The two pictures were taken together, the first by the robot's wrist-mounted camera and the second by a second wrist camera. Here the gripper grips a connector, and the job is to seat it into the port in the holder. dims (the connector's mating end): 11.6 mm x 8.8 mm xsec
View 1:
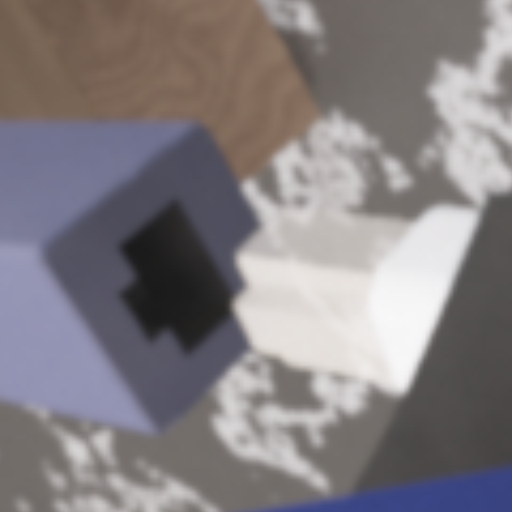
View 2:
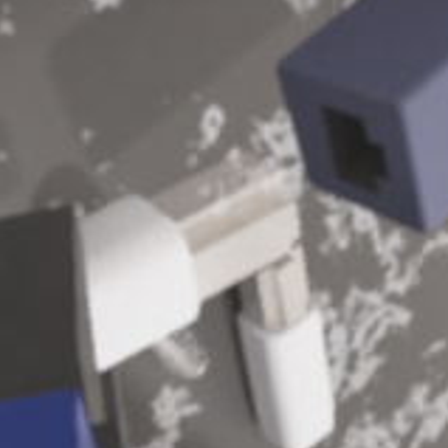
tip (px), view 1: (282, 284)
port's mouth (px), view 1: (181, 278)
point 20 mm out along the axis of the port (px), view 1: (328, 294)
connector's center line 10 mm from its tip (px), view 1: (377, 299)
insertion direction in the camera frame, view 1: [-0.75, -0.06, 0.66]
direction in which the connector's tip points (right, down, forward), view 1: [-0.86, -0.11, 0.50]
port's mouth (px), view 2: (349, 149)
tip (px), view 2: (269, 200)
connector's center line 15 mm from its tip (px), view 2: (164, 255)
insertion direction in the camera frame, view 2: [0.75, -0.61, 0.25]
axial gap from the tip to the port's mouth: 12.0 mm
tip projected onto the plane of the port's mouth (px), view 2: (338, 141)
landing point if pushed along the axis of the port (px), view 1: (197, 275)
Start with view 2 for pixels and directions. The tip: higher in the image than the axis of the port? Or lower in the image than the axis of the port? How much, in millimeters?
1.6 mm higher
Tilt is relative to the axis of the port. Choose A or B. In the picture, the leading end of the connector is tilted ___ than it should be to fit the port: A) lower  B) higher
A
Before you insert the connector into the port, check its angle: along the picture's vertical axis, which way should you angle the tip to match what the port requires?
Up
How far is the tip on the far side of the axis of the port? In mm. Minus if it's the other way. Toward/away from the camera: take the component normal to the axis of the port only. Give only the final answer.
+0.4
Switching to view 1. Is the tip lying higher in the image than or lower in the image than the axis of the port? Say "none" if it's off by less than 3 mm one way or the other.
none
